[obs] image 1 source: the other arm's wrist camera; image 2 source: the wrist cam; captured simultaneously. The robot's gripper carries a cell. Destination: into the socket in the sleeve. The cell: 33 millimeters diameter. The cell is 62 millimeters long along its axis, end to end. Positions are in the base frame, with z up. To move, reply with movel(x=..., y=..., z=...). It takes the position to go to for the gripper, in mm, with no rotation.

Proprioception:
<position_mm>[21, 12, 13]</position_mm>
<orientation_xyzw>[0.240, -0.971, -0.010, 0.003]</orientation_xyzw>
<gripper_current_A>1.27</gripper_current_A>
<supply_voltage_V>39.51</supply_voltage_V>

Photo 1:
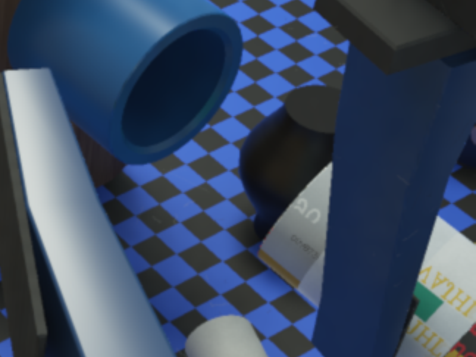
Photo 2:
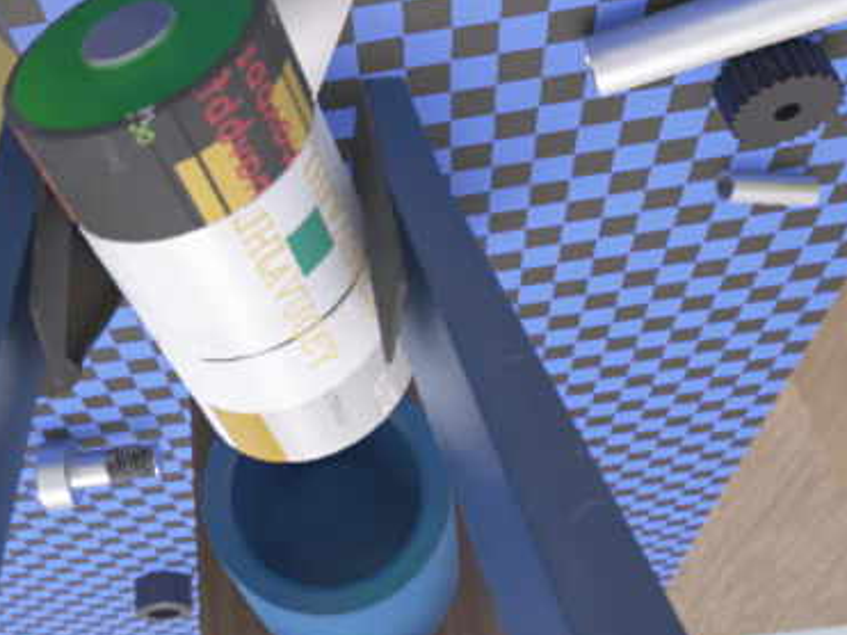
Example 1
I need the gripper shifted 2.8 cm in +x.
movel(x=49, y=12, z=13)
